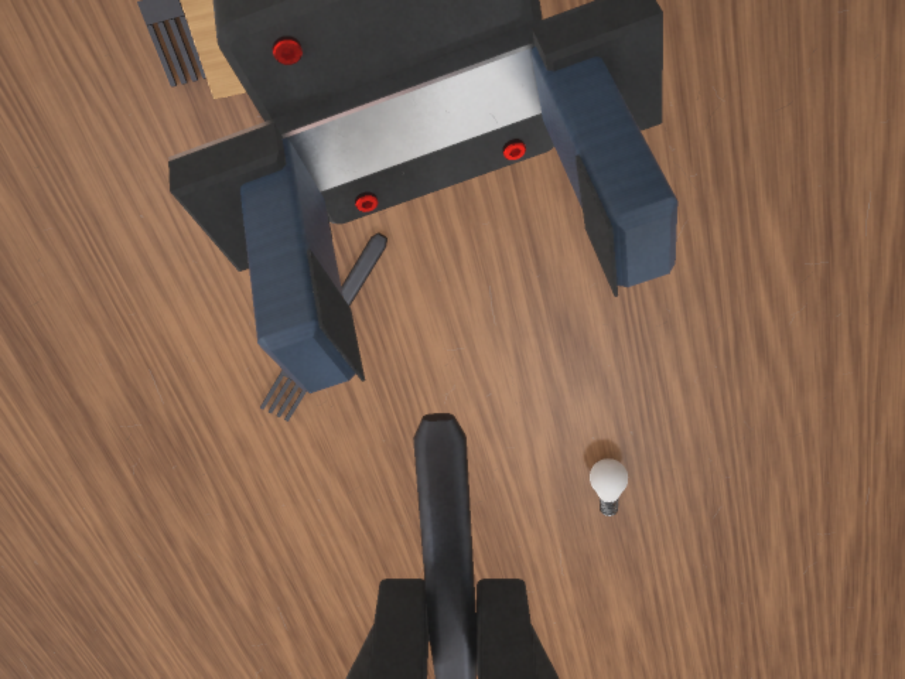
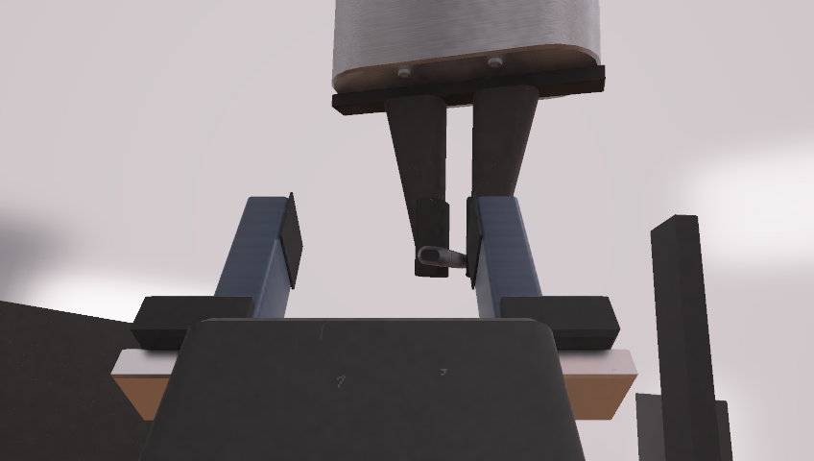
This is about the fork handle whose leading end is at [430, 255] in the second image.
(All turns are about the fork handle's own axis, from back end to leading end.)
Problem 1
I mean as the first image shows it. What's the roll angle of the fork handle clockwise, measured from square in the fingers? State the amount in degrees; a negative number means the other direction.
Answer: 4
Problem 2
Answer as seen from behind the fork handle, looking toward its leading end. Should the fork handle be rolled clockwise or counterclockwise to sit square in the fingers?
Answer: clockwise
